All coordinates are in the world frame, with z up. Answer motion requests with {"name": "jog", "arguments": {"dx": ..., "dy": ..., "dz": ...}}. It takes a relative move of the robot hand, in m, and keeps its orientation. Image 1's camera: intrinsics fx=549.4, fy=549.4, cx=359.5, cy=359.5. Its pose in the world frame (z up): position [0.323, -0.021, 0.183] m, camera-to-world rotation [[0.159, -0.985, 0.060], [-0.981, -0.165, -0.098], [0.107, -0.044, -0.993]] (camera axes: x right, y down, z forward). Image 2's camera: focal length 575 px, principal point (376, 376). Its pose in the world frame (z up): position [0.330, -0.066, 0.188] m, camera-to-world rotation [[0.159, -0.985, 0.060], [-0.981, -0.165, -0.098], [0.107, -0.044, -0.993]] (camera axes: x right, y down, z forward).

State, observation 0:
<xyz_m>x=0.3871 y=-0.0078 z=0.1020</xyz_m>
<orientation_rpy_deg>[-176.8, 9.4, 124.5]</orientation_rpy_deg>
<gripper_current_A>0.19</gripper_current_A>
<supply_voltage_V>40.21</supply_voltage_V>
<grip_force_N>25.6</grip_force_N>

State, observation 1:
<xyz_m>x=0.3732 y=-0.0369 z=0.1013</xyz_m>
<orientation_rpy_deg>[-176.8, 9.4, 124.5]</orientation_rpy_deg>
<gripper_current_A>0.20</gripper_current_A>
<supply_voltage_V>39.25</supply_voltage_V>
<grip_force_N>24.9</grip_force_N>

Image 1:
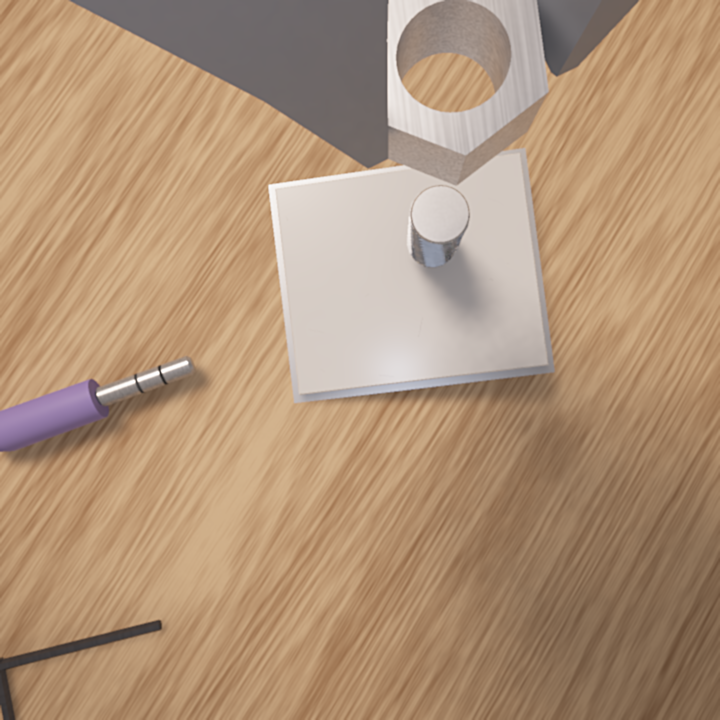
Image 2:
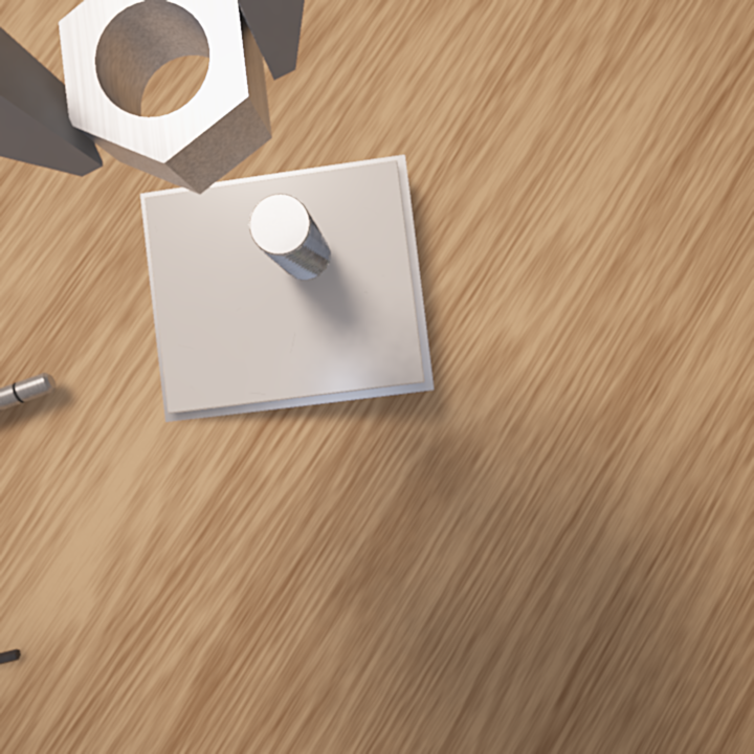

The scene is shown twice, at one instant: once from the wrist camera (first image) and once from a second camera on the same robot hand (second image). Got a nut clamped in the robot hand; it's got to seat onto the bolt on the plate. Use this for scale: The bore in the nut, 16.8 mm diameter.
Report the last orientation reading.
[-176.8, 9.4, 124.5]
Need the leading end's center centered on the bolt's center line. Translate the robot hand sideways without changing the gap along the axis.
{"name": "jog", "arguments": {"dx": -0.0047, "dy": -0.0036, "dz": 0.0004}}
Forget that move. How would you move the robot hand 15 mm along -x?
{"name": "jog", "arguments": {"dx": -0.0150, "dy": 0.0000, "dz": 0.0000}}
